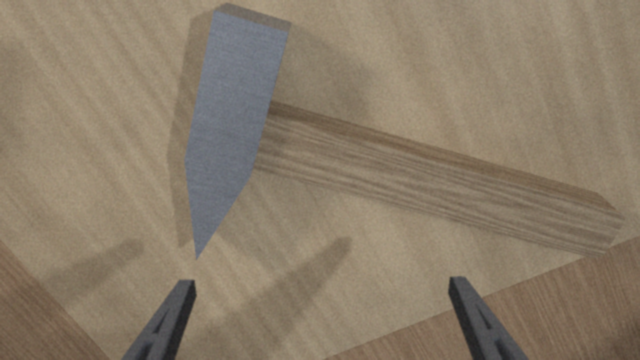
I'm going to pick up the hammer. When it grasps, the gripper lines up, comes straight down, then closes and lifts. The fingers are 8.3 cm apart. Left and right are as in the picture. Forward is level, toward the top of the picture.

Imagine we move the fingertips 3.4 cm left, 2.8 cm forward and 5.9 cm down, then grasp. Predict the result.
A finger hits the hammer on the way in.

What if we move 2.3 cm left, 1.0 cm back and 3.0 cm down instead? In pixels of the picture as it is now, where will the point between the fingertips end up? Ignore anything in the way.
(262, 258)

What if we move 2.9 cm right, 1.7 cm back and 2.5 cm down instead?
(395, 282)
